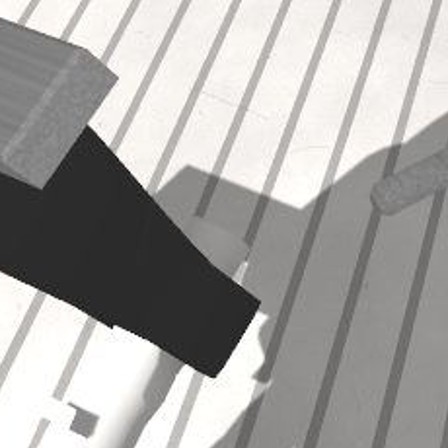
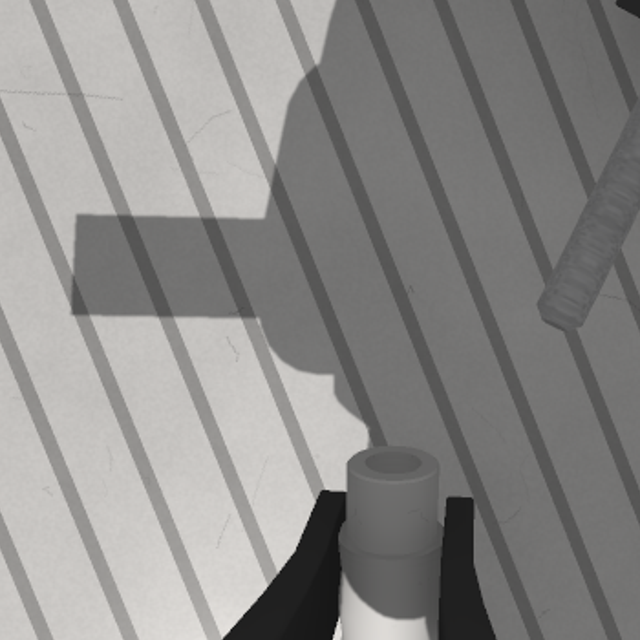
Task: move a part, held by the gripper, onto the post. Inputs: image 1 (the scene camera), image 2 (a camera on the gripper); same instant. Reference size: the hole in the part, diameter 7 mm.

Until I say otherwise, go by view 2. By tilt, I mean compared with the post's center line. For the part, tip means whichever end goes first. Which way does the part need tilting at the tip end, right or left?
Right
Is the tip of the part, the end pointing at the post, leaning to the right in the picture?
No
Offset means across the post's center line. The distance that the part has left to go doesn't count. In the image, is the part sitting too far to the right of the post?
No
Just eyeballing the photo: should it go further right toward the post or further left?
It should go further right.
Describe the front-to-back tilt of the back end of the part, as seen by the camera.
Leaning away from the camera
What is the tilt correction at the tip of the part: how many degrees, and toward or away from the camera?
23° away from the camera
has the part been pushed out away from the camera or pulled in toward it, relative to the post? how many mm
pulled in toward the camera, 1.0 mm
